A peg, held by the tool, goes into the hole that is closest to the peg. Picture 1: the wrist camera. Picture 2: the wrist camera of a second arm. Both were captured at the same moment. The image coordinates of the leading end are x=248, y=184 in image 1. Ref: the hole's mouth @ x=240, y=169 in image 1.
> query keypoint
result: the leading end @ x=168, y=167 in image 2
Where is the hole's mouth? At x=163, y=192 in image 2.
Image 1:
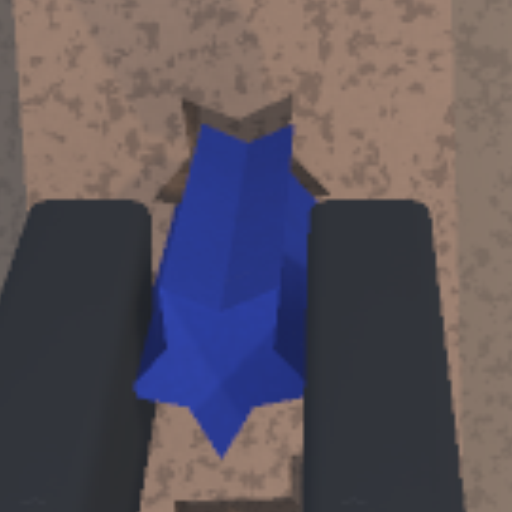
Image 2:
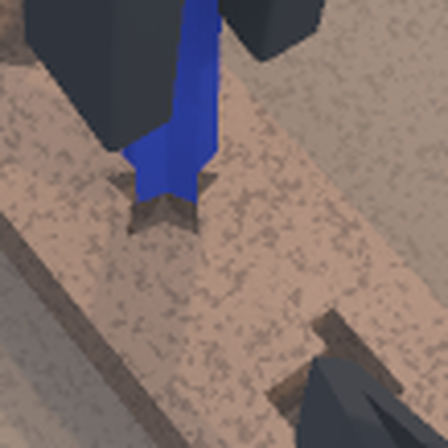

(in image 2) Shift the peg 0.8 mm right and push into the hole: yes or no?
No. That move goes the wrong way. Turn the peg 2 degrees counterclockwise, as seen from its rear end. Move the peg 0.8 mm left. Then guide it straight in.
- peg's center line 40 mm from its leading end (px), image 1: x=226, y=327
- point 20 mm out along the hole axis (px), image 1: x=229, y=230
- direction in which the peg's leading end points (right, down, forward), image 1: [0.00, -0.22, 0.98]
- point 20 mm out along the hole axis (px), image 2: x=160, y=111
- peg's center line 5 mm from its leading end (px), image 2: x=167, y=148
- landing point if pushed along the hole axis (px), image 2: x=168, y=188
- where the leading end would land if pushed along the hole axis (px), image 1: x=250, y=169
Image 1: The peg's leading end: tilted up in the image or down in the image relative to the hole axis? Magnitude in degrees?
0 degrees
